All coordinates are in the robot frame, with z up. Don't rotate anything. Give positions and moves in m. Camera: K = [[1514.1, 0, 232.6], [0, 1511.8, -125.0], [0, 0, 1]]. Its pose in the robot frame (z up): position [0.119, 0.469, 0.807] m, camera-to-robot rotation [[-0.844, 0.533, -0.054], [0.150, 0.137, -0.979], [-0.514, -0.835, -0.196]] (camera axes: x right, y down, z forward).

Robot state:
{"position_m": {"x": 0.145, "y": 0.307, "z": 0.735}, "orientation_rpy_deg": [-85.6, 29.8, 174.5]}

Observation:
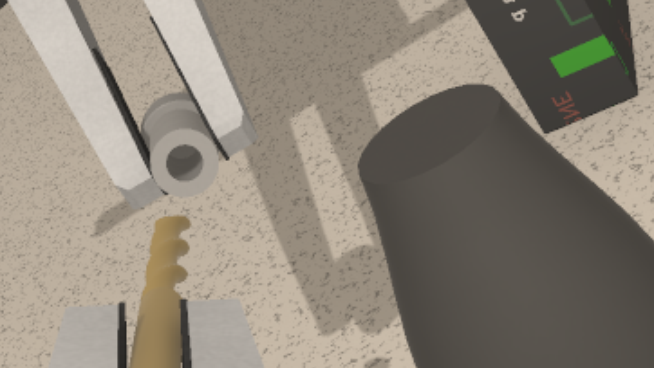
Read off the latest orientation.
[-85.6, 29.8, 174.5]
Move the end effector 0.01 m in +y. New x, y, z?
{"x": 0.145, "y": 0.317, "z": 0.735}
